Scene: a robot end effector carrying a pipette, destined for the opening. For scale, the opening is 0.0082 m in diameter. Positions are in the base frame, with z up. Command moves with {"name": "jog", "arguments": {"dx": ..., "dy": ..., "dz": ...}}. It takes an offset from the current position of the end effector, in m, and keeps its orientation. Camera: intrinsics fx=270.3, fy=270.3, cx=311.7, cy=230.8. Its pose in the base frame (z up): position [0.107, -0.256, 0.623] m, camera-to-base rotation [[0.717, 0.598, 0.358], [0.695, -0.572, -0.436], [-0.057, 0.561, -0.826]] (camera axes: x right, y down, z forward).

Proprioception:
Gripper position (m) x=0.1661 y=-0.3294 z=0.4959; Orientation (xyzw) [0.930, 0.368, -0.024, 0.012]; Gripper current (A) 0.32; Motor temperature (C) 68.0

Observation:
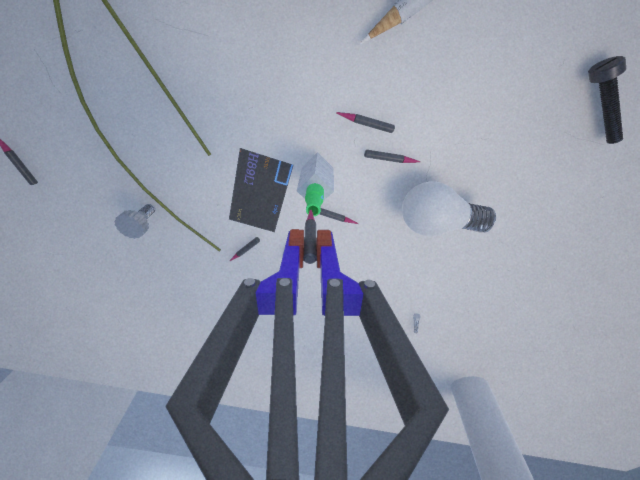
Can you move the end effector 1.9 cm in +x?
{"name": "jog", "arguments": {"dx": 0.0190, "dy": 0.0000, "dz": 0.0000}}
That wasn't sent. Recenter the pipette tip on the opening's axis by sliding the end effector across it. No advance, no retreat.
{"name": "jog", "arguments": {"dx": 0.0038, "dy": -0.0022, "dz": 0.0000}}
